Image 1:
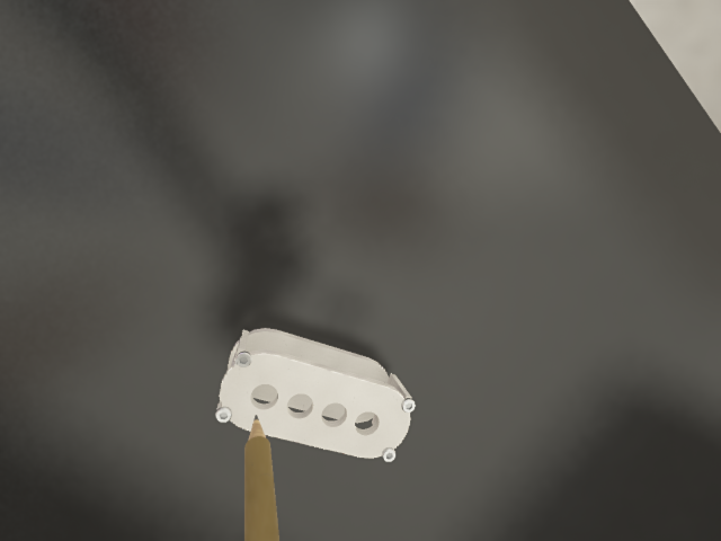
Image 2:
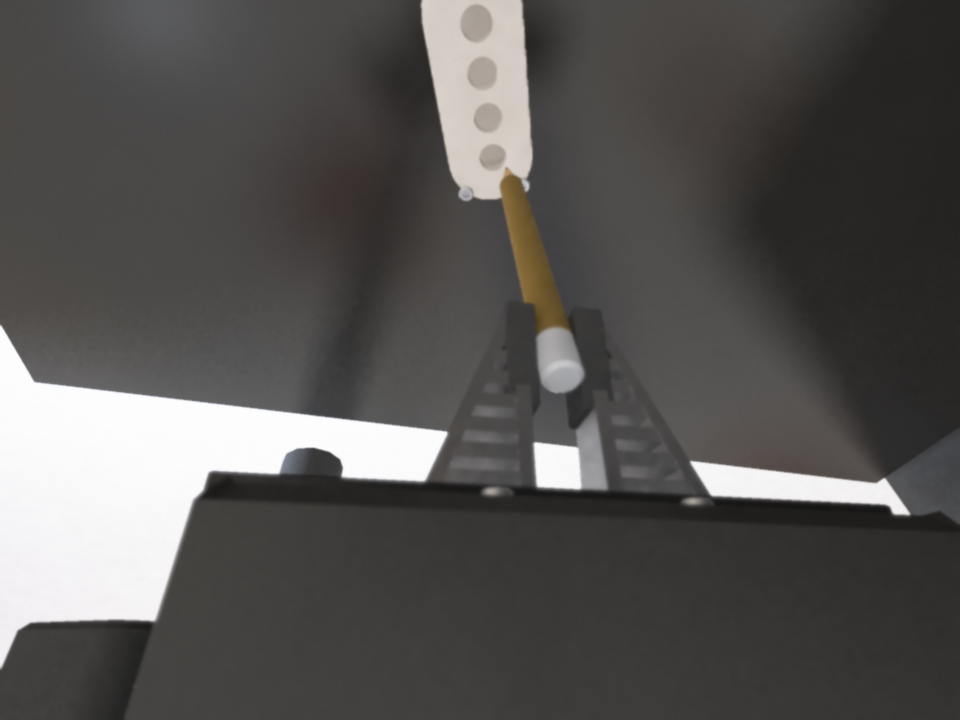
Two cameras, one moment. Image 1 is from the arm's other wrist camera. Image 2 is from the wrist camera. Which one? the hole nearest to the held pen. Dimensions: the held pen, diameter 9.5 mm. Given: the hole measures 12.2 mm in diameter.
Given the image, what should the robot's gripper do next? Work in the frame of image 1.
Swing the held pen's rear end 4.1° left and 3.2° towards the camera, pivoting on its leading end. Shift the held pen 3.1 mm right and 4.6 mm towards the camera. Then slide it straight in.
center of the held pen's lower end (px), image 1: (256, 415)
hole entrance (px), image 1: (264, 396)
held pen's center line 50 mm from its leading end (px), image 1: (260, 501)
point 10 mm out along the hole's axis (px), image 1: (264, 407)
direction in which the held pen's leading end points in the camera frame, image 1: [-0.27, -0.21, 0.94]
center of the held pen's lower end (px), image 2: (506, 167)
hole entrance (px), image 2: (493, 157)
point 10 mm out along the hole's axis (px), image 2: (494, 167)
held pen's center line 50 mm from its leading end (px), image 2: (518, 214)
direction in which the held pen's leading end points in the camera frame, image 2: [-0.05, -0.64, 0.77]
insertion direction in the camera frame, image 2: [-0.03, -0.70, 0.71]
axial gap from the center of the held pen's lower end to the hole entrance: 8.4 mm
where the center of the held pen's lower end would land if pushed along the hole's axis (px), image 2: (505, 160)
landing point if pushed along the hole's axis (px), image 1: (256, 406)

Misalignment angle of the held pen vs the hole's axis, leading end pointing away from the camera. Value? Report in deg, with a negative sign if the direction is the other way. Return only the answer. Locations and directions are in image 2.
4.7

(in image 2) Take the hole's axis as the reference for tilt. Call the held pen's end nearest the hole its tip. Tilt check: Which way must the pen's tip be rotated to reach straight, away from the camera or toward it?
The tip must be rotated 4.7° toward the camera.

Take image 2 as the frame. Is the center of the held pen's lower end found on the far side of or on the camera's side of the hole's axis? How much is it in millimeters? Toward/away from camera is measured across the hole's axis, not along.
far side, 1.8 mm
